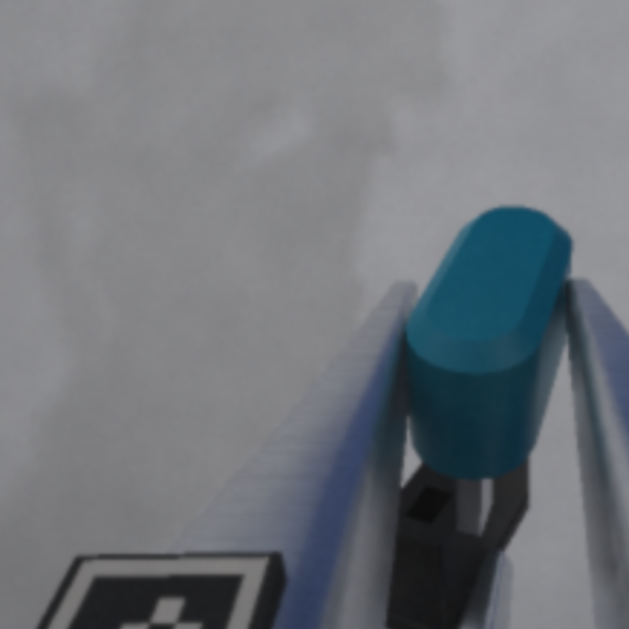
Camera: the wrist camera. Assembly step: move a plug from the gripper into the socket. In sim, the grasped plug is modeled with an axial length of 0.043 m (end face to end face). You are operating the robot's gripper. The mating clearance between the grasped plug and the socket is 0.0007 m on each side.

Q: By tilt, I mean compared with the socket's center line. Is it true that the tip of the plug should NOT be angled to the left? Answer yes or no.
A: yes
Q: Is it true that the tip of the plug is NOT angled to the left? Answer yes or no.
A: no
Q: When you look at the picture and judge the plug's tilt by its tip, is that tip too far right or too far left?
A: The tip is too far left.
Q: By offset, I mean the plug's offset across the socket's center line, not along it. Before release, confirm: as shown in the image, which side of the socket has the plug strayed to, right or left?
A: Right
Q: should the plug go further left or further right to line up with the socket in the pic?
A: further left
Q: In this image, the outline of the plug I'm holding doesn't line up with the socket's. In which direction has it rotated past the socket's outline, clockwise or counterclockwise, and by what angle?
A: Counterclockwise, 10°.
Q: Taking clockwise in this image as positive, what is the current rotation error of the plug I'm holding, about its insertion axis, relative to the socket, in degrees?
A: -10°
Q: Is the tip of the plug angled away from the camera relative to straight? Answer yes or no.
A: yes
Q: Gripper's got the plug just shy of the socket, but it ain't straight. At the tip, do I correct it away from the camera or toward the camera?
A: Toward
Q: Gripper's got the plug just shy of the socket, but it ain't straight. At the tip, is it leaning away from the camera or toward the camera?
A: Away
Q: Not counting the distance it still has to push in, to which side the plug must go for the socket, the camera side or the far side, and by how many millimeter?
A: To the far side, 4.4 mm.
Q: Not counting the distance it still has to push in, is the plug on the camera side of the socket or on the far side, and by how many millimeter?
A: On the camera side, 4.4 mm.
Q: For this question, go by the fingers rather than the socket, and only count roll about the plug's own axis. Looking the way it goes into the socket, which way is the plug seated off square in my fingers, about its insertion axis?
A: Clockwise
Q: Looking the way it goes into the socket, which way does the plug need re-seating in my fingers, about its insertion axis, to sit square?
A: Counterclockwise
